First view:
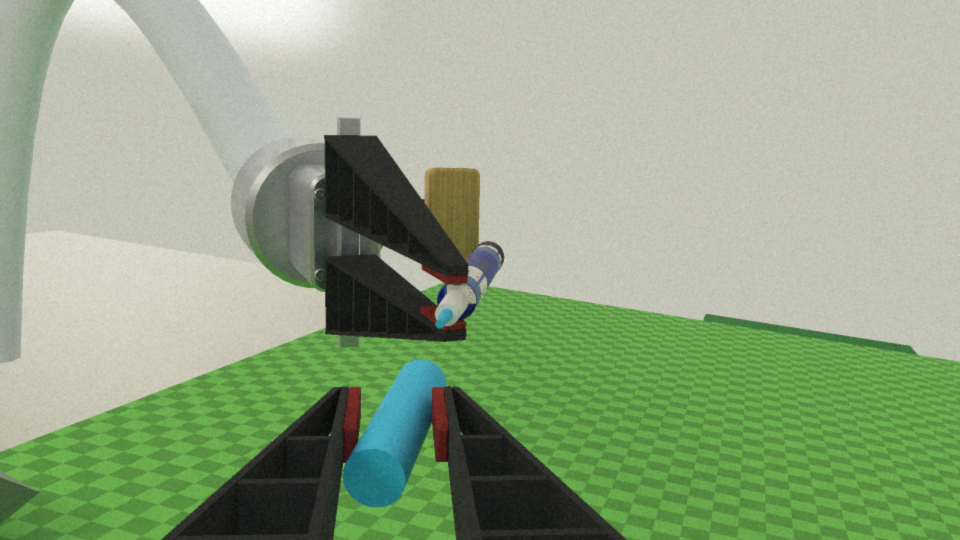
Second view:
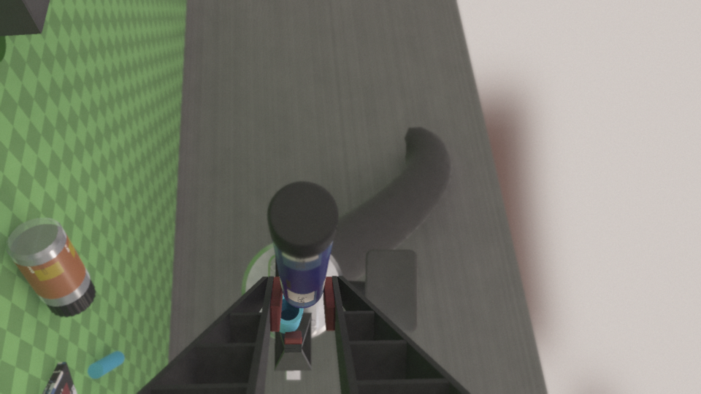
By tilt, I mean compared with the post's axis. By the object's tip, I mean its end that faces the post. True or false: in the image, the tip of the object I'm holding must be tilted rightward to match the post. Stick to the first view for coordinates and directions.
True
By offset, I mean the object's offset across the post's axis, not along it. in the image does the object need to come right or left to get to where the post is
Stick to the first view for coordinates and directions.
left
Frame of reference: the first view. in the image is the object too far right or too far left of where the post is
too far right
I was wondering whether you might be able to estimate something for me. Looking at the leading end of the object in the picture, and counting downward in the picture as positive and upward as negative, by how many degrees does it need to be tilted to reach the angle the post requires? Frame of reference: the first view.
+2°
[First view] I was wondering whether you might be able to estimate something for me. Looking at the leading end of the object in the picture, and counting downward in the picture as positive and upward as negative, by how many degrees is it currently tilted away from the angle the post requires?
-2°
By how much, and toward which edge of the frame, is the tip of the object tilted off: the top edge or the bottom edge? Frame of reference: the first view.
2° toward the top edge
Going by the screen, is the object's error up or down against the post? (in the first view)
The error is down on the screen.
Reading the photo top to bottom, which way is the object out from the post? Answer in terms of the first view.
Toward the bottom
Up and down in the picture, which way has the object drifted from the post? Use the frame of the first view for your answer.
Down
